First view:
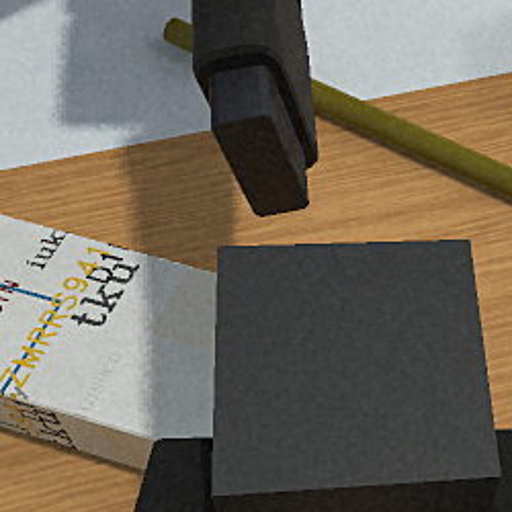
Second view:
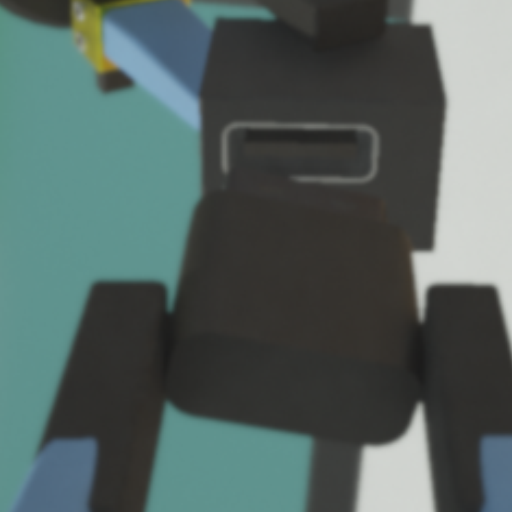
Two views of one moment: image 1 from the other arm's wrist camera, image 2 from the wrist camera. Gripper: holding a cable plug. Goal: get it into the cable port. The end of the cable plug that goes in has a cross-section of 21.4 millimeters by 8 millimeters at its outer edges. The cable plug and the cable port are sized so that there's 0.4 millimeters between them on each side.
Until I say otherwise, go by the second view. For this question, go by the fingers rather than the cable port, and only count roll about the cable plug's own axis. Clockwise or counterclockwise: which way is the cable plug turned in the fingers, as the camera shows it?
clockwise

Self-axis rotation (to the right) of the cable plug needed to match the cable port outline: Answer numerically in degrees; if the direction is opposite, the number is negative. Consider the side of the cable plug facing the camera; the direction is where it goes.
-13

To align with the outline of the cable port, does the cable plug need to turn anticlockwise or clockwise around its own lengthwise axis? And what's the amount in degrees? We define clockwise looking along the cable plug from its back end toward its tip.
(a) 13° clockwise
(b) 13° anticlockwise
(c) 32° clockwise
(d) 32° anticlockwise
b

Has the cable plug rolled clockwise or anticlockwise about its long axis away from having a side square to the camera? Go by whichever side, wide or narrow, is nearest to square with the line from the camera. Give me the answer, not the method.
clockwise

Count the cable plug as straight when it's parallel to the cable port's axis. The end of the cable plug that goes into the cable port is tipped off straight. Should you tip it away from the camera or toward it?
toward

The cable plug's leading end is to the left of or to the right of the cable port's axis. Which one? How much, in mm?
0 mm

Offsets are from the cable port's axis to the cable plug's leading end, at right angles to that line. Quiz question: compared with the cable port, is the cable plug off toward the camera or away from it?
Toward it

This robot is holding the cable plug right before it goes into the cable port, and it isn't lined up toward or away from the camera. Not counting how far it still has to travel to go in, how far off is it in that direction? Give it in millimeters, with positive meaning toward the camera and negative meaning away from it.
+5 mm

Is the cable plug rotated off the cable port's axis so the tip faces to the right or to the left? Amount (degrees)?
0°
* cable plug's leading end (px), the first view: (263, 169)
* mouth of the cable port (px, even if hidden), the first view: (306, 310)
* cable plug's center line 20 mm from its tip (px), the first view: (256, 59)
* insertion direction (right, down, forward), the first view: [0.12, 0.83, -0.54]
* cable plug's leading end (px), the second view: (301, 206)
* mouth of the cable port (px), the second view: (300, 152)
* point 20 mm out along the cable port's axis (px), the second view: (297, 228)
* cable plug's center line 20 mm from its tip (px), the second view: (298, 297)
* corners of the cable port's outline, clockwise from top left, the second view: (226, 126), (374, 129), (371, 178), (227, 176)
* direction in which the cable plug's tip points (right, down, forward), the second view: [-0.08, -0.41, 0.91]
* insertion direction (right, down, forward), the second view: [-0.07, -0.45, 0.89]
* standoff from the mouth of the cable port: 22 mm
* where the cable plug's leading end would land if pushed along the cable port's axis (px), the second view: (304, 123)
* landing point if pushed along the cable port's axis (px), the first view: (263, 314)

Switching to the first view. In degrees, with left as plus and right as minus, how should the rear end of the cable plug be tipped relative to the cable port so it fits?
-3°

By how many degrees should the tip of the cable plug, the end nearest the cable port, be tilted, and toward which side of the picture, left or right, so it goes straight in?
3° to the left
